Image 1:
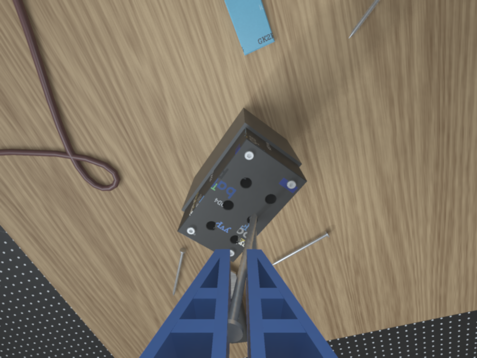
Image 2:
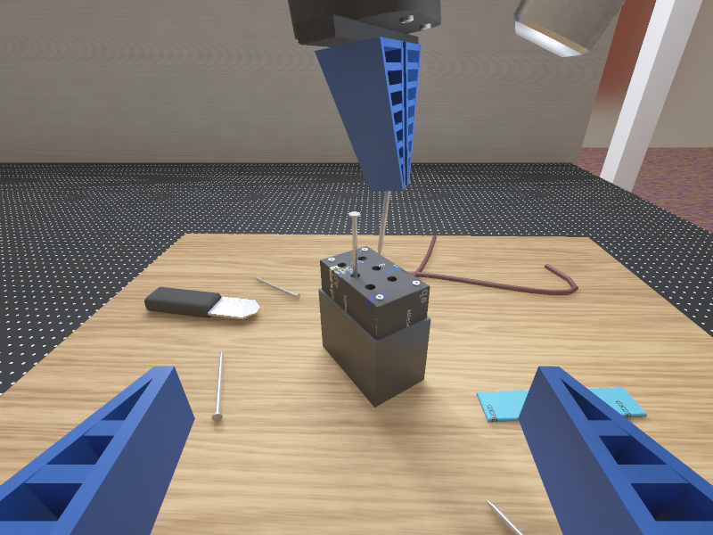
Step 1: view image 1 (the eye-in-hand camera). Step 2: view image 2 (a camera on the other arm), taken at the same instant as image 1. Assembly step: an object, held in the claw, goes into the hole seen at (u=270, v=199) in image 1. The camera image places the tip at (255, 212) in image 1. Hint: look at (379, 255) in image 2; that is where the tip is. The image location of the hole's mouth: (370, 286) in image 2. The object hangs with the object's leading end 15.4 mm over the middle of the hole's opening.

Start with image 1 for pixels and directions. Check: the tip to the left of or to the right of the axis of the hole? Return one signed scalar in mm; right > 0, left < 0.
-8.3
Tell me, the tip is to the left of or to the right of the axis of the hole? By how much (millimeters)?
left, 8.3 mm
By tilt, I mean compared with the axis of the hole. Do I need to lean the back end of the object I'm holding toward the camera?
No.
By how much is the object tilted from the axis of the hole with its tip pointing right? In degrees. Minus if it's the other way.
8
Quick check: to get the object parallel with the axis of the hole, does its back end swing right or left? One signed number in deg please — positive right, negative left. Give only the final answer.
8
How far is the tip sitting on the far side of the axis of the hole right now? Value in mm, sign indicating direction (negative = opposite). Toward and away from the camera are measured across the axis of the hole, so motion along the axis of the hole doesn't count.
-3.5
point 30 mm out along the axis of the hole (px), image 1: (279, 236)
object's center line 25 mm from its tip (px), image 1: (247, 246)
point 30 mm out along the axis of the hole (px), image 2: (370, 237)
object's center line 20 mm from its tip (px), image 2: (383, 220)
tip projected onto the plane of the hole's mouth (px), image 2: (378, 279)
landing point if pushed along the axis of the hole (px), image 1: (253, 195)
